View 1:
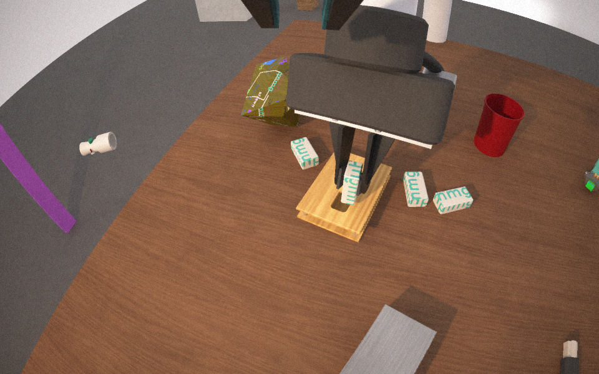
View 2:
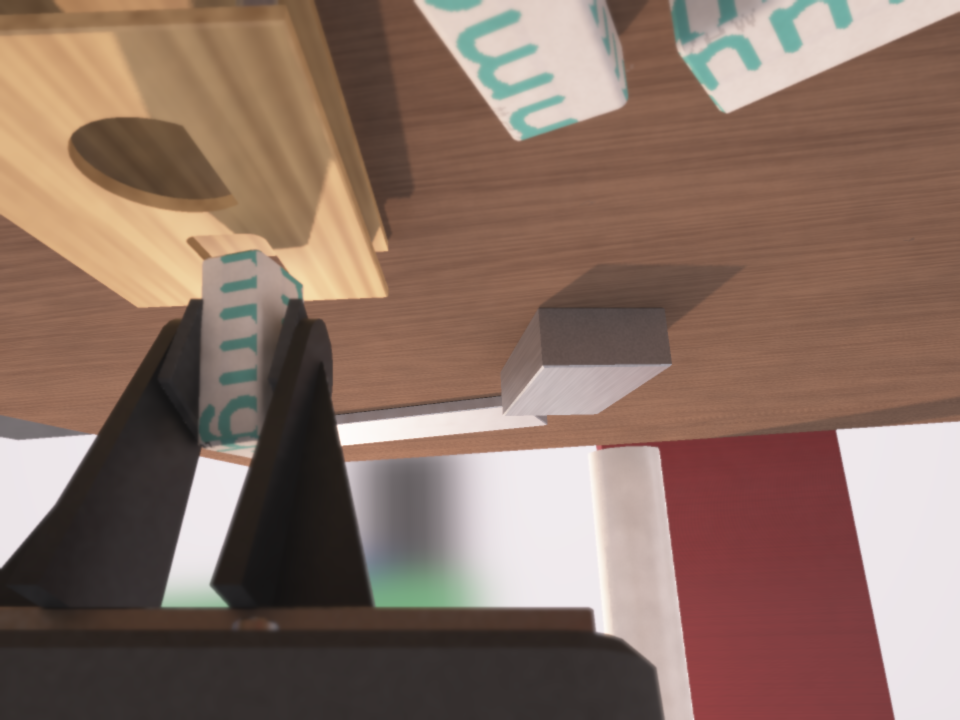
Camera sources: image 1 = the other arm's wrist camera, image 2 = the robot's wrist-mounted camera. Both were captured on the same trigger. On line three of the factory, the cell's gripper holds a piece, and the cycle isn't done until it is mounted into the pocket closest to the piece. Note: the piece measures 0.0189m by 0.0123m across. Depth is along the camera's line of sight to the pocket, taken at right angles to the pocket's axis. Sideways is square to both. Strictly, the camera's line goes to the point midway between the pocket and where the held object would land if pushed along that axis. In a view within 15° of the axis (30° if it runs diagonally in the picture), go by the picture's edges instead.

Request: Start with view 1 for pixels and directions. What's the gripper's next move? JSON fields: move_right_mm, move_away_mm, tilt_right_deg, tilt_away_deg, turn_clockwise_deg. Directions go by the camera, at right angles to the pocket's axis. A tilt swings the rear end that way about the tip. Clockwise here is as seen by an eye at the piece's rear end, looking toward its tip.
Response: {"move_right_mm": -6.0, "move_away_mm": -2.5, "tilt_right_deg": -3, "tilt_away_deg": 1, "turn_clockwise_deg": 11}

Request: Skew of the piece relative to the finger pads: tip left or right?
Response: Left

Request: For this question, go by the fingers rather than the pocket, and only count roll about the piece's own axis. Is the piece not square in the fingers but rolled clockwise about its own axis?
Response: No
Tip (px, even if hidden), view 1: (349, 196)
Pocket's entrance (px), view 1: (342, 201)
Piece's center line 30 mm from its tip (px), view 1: (353, 173)
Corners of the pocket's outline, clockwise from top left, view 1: (339, 190), (355, 195), (345, 213), (329, 207)
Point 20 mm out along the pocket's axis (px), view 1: (343, 186)
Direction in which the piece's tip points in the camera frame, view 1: [0.02, 0.62, 0.78]
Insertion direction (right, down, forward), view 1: [0.07, 0.64, 0.76]
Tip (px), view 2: (255, 271)
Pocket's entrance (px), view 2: (241, 259)
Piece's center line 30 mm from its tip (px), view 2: (256, 420)
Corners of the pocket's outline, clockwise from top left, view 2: (180, 236), (260, 233), (293, 279), (225, 281)
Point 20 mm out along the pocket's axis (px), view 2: (235, 351)
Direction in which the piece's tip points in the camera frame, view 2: [-0.10, -0.96, 0.27]
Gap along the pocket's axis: 4.9 mm
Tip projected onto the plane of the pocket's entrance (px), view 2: (257, 248)
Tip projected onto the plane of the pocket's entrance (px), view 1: (349, 199)
